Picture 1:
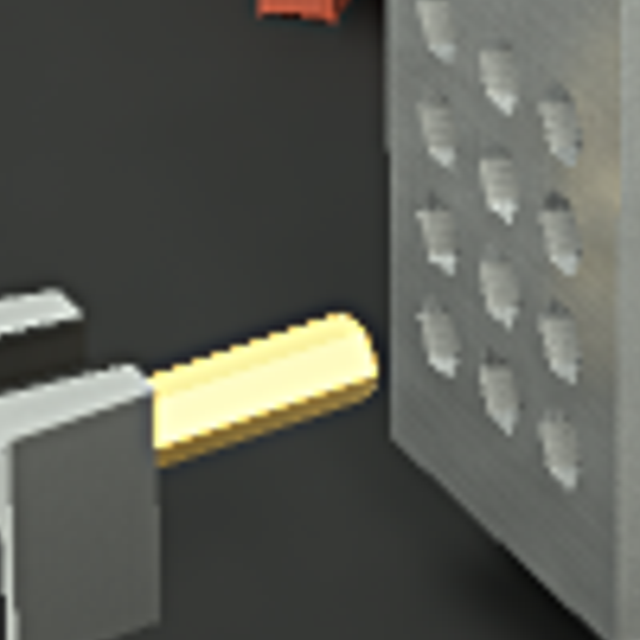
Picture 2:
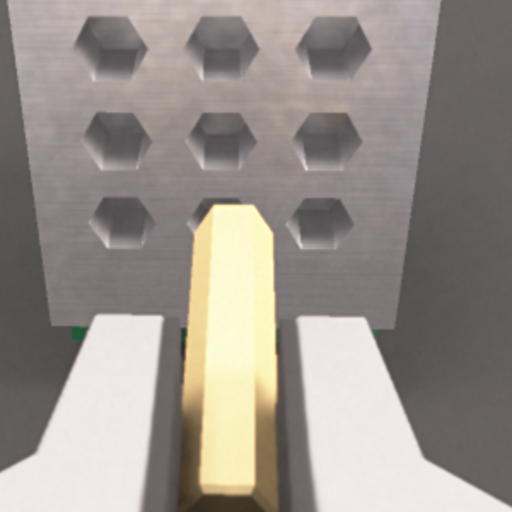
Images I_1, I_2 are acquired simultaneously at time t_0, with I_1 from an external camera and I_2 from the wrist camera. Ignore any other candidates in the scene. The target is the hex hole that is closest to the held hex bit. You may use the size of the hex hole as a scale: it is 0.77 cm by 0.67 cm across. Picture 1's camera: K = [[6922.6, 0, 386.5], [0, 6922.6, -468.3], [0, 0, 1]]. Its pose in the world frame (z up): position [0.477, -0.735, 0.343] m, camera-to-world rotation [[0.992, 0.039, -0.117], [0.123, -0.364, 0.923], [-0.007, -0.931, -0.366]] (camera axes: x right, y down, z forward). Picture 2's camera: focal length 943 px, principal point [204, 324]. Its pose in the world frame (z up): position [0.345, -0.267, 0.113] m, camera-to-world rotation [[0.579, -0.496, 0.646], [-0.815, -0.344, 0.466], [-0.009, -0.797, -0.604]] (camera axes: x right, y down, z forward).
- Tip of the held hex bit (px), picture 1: [361, 353]
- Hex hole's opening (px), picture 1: [499, 285]
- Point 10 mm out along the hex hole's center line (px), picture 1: [394, 310]
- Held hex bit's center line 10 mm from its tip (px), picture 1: [254, 389]
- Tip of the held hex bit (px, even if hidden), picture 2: [233, 230]
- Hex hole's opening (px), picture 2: [221, 141]
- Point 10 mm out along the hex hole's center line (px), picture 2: [219, 188]
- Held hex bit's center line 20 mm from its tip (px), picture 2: [229, 380]
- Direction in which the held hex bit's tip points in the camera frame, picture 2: [0.04, -0.68, 0.74]
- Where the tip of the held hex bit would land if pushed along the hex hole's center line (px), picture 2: [233, 162]
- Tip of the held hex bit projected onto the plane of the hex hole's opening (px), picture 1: [506, 317]

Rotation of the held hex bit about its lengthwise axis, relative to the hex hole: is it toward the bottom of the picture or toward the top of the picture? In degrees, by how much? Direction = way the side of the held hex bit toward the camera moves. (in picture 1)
0°

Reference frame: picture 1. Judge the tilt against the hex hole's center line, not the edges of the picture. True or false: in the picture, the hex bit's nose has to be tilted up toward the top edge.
False

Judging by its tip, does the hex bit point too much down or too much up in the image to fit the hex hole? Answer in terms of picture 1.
up

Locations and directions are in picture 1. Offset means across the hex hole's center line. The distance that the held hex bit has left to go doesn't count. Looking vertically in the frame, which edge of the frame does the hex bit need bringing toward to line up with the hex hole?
The top edge

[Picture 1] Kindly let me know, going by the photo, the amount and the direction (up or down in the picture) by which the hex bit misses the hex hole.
Down, 2.8 mm

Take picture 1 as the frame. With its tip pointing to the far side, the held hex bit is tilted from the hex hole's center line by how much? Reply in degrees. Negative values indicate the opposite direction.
-3

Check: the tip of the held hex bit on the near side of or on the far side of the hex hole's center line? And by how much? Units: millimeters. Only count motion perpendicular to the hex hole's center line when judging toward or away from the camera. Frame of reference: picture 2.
2.5 mm to the far side

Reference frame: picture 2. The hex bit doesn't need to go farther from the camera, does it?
No, it doesn't.
